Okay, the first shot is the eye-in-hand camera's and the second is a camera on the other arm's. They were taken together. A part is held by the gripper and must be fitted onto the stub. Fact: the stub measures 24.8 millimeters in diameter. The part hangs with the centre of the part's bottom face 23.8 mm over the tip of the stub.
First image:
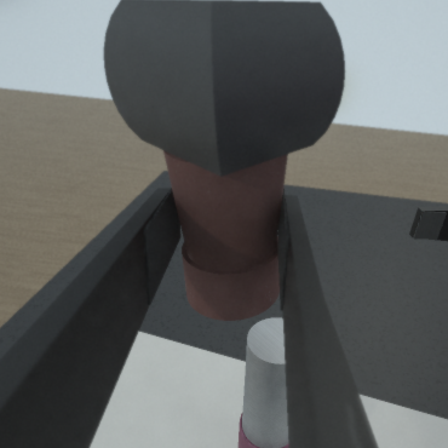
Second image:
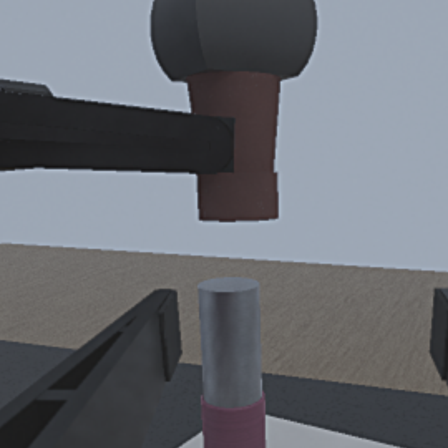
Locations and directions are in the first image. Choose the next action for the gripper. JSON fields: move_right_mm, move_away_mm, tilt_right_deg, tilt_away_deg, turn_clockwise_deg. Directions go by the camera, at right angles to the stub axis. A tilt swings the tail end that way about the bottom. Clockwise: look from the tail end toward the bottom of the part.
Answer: {"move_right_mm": 18.3, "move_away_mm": 0.8, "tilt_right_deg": 4, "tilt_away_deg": 1, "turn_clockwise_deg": 0}
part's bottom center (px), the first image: (233, 288)
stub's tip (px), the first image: (278, 339)
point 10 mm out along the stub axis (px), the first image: (280, 319)
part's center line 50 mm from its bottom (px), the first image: (227, 160)
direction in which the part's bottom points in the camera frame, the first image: [-0.02, 0.89, 0.45]
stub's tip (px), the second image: (228, 284)
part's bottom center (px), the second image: (238, 219)
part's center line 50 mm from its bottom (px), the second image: (234, 93)
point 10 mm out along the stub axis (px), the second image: (227, 259)
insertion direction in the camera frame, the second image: [0.00, 0.96, 0.29]
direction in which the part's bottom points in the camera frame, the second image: [0.01, 0.98, 0.22]
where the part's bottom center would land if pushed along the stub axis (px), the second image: (240, 274)
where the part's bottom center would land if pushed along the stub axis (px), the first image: (231, 338)
